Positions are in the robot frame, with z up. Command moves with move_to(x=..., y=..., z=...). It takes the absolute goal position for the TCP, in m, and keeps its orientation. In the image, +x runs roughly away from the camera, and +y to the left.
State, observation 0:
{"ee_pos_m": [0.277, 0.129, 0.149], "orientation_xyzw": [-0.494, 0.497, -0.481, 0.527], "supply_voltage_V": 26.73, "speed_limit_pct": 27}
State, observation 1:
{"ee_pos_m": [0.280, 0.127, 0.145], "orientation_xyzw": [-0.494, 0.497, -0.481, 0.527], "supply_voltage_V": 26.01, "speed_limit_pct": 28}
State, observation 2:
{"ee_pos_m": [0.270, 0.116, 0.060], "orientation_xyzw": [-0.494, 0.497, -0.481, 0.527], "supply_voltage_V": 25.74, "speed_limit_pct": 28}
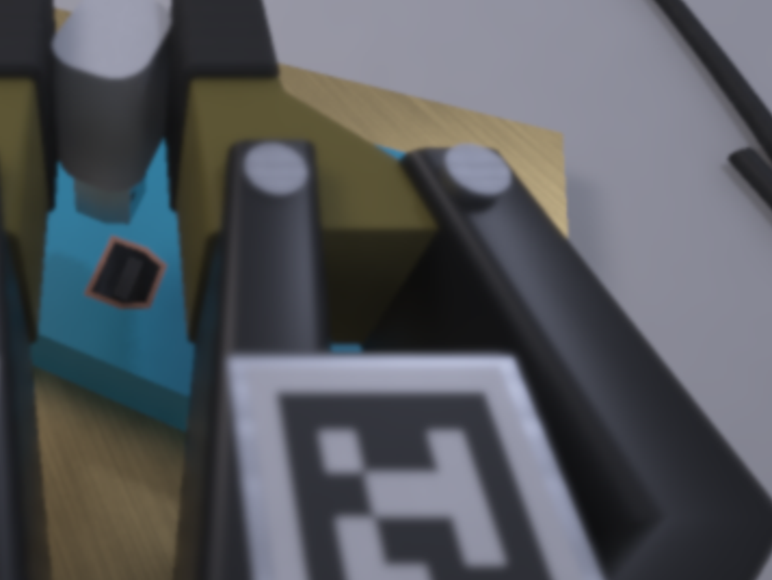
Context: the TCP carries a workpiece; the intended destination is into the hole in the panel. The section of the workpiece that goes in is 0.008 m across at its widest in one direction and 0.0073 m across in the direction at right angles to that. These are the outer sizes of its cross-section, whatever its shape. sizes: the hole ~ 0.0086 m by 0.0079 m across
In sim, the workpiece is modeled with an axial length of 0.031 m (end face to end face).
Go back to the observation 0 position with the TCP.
move_to(x=0.277, y=0.129, z=0.149)
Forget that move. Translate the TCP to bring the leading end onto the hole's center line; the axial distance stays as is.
move_to(x=0.266, y=0.114, z=0.060)
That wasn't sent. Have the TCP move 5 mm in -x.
move_to(x=0.265, y=0.116, z=0.060)
